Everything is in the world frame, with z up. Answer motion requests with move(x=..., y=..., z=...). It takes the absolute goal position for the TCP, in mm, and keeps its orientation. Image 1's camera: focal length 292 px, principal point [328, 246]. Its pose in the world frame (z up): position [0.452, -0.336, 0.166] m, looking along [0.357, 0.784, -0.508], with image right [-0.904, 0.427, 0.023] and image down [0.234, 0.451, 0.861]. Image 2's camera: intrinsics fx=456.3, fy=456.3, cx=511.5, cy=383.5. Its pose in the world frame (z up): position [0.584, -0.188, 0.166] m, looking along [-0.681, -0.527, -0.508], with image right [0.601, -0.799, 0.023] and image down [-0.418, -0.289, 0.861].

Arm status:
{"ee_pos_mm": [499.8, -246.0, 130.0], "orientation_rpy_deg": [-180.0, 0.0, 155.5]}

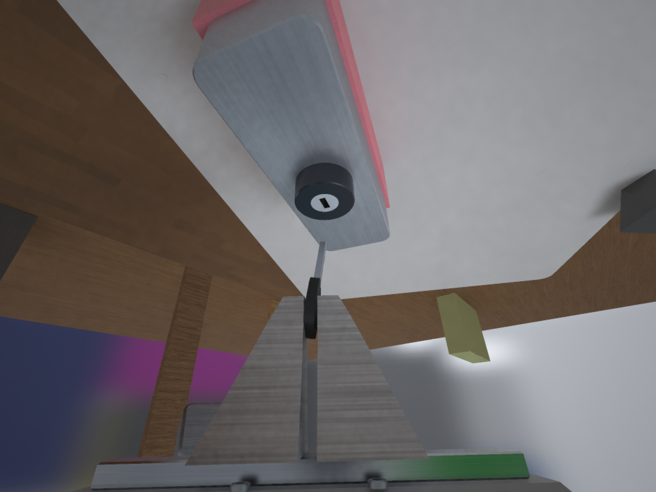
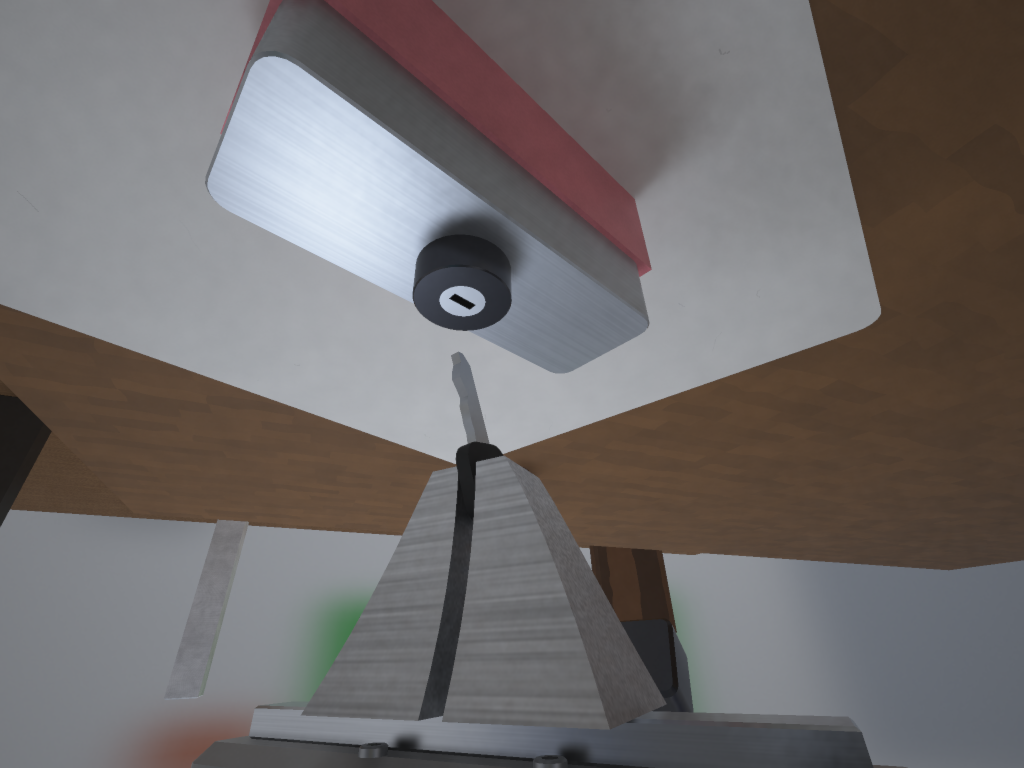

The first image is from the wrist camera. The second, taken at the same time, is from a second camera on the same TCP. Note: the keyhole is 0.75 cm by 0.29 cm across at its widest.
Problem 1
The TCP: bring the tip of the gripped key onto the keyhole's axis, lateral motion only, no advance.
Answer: move(x=497.9, y=-248.1, z=130.0)

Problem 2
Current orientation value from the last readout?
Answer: [-180.0, 0.0, 155.5]

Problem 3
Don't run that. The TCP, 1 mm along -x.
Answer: move(x=498.8, y=-246.0, z=130.0)
